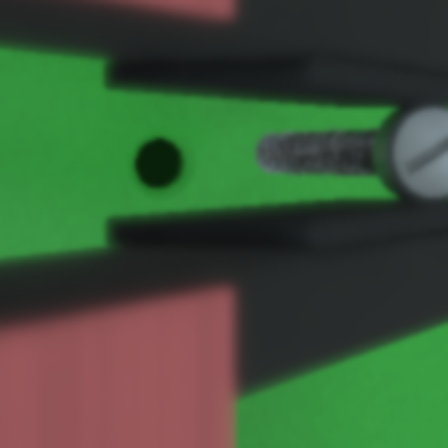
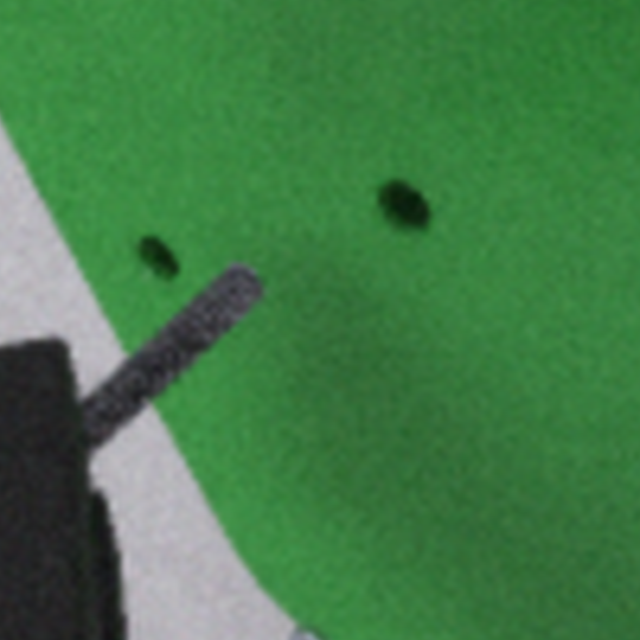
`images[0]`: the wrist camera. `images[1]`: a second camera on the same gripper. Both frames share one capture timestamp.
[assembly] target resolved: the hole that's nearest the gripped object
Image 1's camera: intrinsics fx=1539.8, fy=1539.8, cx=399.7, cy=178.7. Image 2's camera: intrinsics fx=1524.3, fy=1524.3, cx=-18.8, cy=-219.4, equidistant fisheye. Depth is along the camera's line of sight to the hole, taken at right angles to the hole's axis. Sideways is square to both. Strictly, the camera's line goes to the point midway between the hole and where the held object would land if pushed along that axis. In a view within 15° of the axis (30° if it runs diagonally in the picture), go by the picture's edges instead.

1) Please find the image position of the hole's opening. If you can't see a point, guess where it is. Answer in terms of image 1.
[162, 164]

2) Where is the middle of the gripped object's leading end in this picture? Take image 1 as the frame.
[272, 153]

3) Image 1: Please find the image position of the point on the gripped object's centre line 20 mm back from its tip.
[363, 152]

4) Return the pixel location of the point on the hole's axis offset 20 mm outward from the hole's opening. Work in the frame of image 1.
[231, 184]

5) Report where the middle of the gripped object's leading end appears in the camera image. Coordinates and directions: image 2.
[247, 280]

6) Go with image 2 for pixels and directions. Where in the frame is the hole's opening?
[398, 212]

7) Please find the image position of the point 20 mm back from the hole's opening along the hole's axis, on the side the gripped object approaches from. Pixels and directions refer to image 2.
[254, 346]

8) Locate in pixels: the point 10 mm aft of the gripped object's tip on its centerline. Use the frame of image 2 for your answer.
[168, 353]

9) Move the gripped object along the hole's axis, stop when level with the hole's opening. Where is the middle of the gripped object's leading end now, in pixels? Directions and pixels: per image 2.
[327, 210]

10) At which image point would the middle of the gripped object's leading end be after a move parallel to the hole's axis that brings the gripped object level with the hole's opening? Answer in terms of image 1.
[231, 143]

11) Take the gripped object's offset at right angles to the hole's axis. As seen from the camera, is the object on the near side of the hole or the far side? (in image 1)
far

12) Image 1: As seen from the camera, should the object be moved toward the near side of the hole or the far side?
near

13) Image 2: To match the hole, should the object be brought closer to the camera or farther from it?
Closer

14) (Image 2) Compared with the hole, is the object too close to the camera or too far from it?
Too far

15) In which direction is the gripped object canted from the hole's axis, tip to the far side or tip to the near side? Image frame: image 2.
near side
